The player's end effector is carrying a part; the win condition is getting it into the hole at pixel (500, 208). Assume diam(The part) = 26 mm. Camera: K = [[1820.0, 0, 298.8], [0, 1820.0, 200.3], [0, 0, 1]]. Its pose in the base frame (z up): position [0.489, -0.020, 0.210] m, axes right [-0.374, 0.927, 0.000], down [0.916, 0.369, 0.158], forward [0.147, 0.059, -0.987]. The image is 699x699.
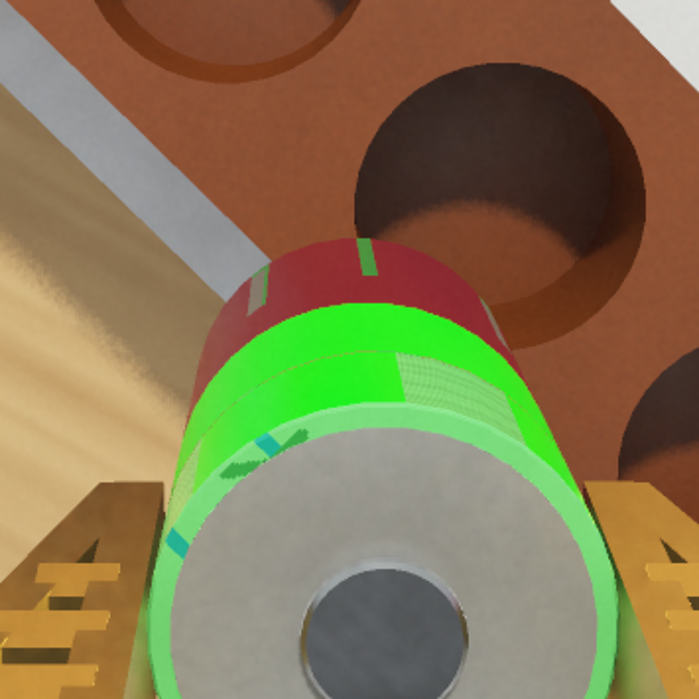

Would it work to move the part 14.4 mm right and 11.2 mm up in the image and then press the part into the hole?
Yes. It's already straight, so go ahead.
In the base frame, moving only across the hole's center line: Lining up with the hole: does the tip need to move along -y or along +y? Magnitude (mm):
+y, 9.2 mm
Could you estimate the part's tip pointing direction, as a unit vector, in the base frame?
[0.00, 0.00, -1.00]
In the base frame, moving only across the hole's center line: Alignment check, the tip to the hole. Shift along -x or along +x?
-x
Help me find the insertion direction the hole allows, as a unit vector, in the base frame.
[0.00, 0.00, -1.00]
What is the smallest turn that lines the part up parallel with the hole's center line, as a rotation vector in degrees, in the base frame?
[0, 0, 0]
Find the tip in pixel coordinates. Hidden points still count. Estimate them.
(354, 393)
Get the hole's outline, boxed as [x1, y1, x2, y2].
[355, 63, 645, 349]
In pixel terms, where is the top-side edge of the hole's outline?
(502, 62)
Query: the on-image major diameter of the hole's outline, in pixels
293 px
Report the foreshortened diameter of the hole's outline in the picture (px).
285 px
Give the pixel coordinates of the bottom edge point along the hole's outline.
(497, 350)
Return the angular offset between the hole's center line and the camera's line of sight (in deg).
11°
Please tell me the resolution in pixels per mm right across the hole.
10.6
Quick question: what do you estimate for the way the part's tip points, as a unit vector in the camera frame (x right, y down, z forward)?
[0.00, -0.16, 0.99]
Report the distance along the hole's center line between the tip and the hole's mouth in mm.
Hard to tell from nearly end-on: about 21 to 39 mm. A side view would settle it.
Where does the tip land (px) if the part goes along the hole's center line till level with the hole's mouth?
(346, 324)
